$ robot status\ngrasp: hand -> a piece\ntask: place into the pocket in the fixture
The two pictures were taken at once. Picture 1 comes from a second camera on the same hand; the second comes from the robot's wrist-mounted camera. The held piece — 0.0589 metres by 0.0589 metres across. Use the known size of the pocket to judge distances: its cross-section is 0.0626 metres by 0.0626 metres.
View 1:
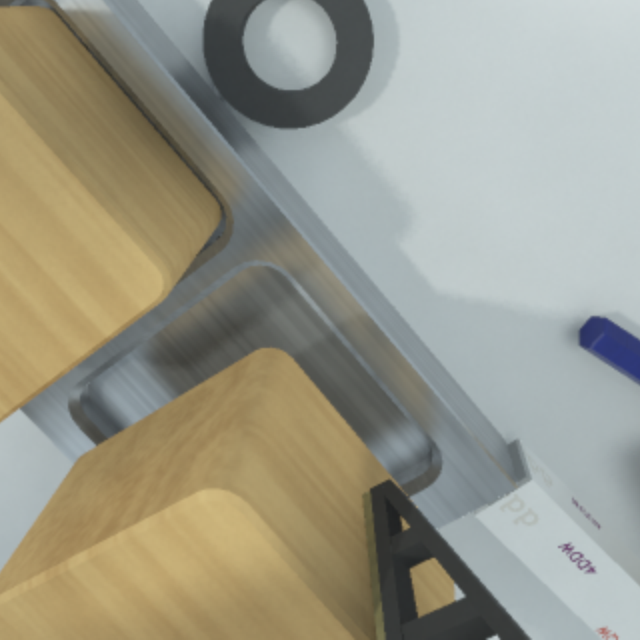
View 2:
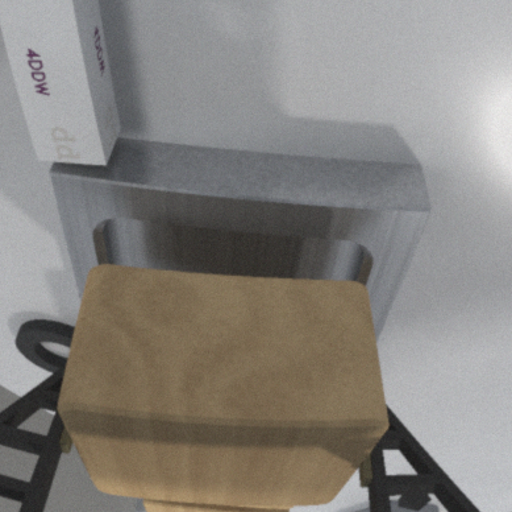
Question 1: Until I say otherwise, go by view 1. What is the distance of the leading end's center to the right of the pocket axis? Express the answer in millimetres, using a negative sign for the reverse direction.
5.6
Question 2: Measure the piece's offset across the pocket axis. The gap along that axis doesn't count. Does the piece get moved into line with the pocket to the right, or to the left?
left
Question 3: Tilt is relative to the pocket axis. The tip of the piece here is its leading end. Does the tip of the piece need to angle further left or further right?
Further left
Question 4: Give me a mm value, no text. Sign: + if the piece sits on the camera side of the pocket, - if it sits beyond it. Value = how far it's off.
-3.9
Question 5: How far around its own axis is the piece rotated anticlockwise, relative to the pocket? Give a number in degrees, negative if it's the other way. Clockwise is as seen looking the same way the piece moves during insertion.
-2
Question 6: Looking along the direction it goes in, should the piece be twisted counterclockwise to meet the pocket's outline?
Yes.
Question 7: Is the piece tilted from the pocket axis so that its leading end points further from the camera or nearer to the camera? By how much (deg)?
Nearer, 3 degrees
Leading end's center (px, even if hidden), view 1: (256, 506)
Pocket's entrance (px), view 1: (249, 434)
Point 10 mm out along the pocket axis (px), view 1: (239, 468)
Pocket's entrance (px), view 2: (228, 312)
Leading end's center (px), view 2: (222, 344)
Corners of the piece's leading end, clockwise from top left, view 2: (91, 261), (367, 280), (320, 396), (115, 383)
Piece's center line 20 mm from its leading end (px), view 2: (220, 419)
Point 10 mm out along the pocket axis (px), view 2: (224, 344)
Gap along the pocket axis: 14.0 mm
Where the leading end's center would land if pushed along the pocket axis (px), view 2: (228, 298)
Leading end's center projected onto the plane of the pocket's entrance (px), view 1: (269, 455)
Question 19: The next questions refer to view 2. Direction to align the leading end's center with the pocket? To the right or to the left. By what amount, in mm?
Right, 0.4 mm
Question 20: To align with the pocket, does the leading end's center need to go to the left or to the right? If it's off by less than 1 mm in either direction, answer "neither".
neither
